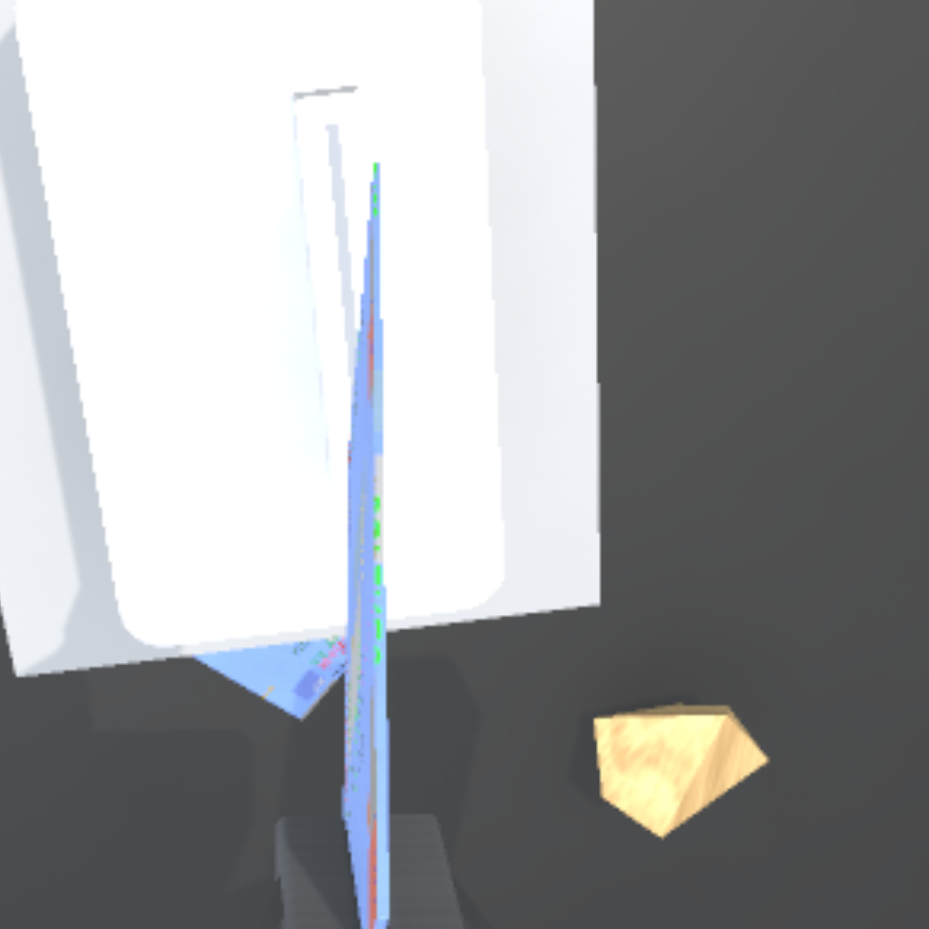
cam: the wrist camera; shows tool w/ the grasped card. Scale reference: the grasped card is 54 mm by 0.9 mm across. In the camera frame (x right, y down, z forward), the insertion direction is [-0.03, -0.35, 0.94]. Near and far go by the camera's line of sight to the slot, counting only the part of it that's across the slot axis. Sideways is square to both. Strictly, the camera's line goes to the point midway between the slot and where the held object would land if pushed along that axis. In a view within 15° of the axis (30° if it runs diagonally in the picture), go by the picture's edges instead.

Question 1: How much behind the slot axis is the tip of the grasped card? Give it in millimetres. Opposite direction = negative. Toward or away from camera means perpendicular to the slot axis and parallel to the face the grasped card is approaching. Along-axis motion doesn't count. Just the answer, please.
-3

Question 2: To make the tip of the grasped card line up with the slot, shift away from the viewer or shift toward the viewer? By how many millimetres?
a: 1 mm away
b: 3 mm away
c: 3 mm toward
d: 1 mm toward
b

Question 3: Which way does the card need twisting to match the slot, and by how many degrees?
Counterclockwise, 6°

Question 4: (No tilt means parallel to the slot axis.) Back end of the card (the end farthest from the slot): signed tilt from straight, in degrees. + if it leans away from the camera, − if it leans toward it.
24°

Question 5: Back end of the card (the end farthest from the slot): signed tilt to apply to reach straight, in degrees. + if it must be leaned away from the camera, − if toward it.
-24°

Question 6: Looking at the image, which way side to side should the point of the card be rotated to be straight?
Left

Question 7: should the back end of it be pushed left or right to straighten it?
right
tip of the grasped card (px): (362, 320)
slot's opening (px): (348, 309)
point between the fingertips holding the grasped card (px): (355, 860)
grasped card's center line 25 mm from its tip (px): (361, 467)
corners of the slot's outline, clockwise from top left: (326, 128), (339, 126), (369, 471), (357, 473)
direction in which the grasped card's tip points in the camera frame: [0.08, -0.76, 0.65]
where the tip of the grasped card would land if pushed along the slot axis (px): (347, 290)
